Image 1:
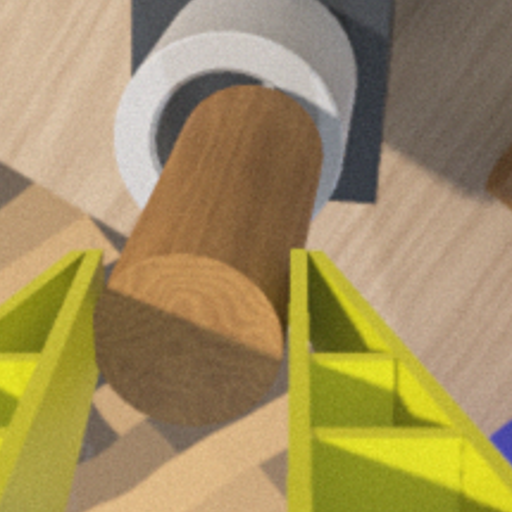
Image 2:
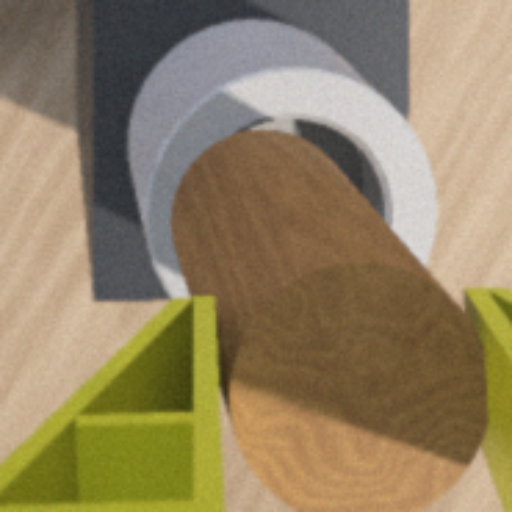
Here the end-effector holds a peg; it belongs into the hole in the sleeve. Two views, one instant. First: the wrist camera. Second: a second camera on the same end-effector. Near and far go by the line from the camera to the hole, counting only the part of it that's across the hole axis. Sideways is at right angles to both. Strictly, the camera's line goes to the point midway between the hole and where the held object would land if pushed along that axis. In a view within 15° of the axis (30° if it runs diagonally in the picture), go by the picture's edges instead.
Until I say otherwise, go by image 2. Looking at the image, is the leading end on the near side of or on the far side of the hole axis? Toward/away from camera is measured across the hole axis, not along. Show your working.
Image 2: leading end at [262, 221], hole at [292, 214]
Image 1: leading end at [251, 153], hole at [227, 144]
Let g be the gap along the axis, d the offset away from image 2's camera, and s the offset to the right in image 2
s ≈ -3.1 mm
In image 2 it looks -0.9 mm out along the axis: 0.29 g + 0.96 d + 0.03 s = -0.9
In image 1 it looks -0.2 mm out along the axis: 0.34 g - 0.63 d + 0.7 s = -0.2
Solving: g = 2.7 mm, d = -1.7 mm
=> near side

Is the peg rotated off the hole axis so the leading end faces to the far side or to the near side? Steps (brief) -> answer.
If it were straight, the peg would be seen about 17° from end-on
It's seen about 15° from end-on
Its tail end leans 17 - 15 = 2° to the near side, so its leading end points to the far side
=> far side

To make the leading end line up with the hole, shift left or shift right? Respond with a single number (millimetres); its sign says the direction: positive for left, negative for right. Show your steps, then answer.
Leading end at [262, 221], hole at [292, 214]
Gap along the axis ≈ 2.6 mm
Pushed straight in, it lands at [258, 214]
Its miss has a component of 29.2 px left
Scale that way ≈ 9.58 px/mm
Offset = 29.2 / 9.58 = 3.0 mm
=> -3.0

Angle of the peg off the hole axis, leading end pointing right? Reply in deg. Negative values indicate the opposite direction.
-1
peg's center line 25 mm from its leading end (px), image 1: [225, 228]
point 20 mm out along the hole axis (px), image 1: [206, 196]
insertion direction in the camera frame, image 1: [0.09, -0.34, 0.94]
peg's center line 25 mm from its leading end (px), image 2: [299, 287]
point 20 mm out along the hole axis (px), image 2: [323, 270]
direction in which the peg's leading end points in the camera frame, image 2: [-0.05, -0.01, 1.00]
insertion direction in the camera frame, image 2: [-0.05, -0.04, 1.00]
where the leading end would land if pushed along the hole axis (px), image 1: [253, 147]
